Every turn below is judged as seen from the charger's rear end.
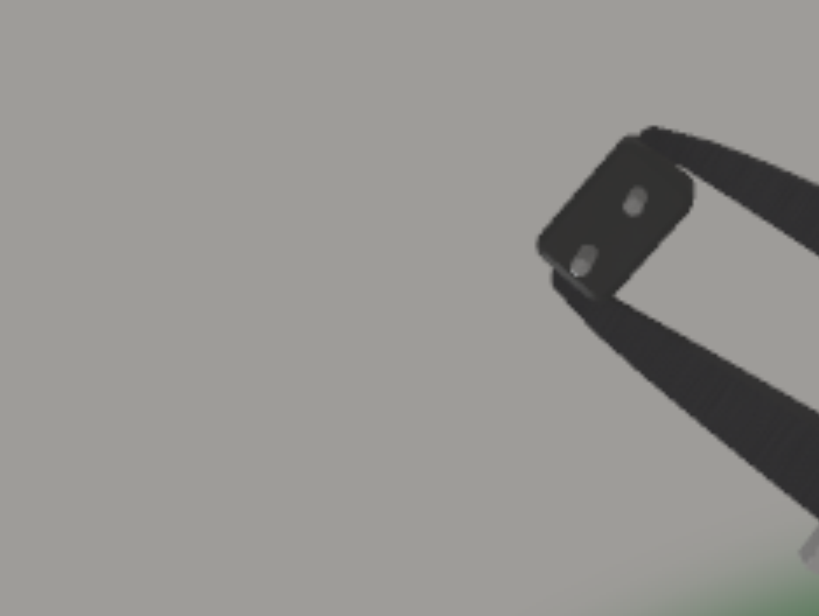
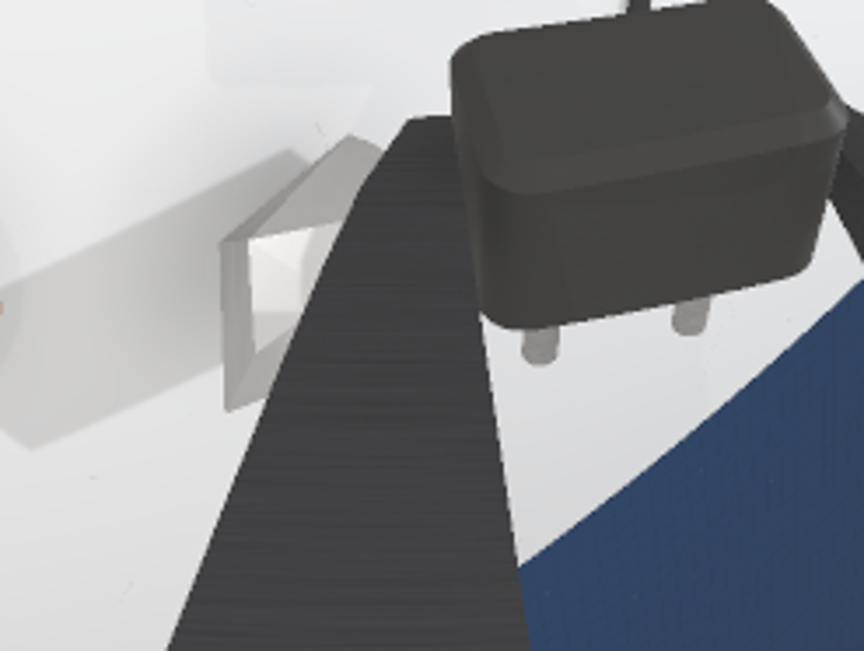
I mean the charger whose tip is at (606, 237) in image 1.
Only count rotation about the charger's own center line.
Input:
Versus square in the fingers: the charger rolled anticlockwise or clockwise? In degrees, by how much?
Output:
anticlockwise, 8°
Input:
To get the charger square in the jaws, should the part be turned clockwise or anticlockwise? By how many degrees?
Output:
clockwise, 8°
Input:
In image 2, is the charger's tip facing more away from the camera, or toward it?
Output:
away
